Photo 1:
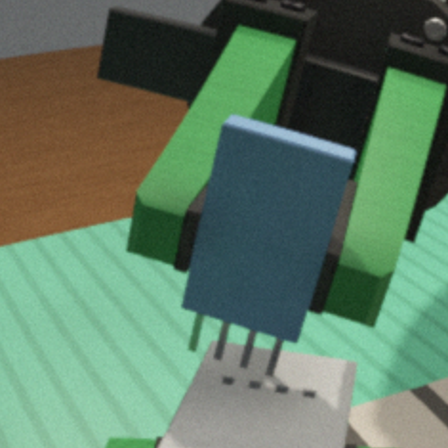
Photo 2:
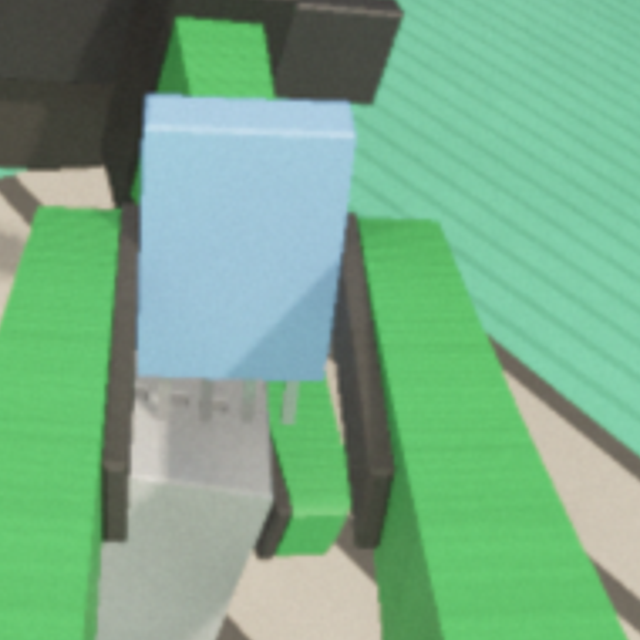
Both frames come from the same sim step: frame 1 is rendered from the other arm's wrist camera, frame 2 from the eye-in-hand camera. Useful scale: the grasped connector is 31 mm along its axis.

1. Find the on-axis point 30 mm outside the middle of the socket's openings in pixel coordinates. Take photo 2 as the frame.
(243, 113)

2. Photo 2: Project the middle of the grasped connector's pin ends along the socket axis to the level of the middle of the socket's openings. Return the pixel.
(222, 427)

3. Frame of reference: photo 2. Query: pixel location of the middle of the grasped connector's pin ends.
(225, 418)

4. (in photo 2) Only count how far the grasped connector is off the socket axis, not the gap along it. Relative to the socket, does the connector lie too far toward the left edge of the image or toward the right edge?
It lies too far toward the right edge.

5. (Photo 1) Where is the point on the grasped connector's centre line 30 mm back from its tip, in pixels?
(288, 142)

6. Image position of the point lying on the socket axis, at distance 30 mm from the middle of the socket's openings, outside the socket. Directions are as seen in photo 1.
(286, 154)

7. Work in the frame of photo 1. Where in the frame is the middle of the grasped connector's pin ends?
(230, 361)

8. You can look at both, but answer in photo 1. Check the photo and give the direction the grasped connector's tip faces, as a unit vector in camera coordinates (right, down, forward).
[-0.22, 0.84, 0.49]

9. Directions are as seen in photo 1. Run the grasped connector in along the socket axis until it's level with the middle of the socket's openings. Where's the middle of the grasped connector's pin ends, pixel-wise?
(230, 369)

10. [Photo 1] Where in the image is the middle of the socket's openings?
(268, 387)

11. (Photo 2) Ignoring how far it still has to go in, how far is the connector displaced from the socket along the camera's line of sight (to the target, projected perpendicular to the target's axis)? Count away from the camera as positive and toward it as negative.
-1.6 mm

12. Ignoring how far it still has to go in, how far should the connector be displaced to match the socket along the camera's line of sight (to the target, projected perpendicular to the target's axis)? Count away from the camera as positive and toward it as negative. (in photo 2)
+1.6 mm

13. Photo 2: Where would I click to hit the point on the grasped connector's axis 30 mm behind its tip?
(249, 123)

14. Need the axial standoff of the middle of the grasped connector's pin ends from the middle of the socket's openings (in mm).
1.2 mm

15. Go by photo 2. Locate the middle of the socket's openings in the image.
(160, 394)

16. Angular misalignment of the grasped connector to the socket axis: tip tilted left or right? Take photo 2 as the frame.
right

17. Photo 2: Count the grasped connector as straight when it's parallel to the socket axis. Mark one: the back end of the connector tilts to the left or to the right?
left

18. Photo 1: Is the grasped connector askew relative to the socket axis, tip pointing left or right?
left

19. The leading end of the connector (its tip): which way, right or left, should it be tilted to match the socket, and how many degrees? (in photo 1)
Right, 10°

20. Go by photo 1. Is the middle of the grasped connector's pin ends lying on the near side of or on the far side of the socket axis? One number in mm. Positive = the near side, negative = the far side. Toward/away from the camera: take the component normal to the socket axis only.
-3.6

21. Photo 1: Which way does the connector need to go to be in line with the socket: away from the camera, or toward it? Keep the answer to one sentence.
It needs to go toward the camera.
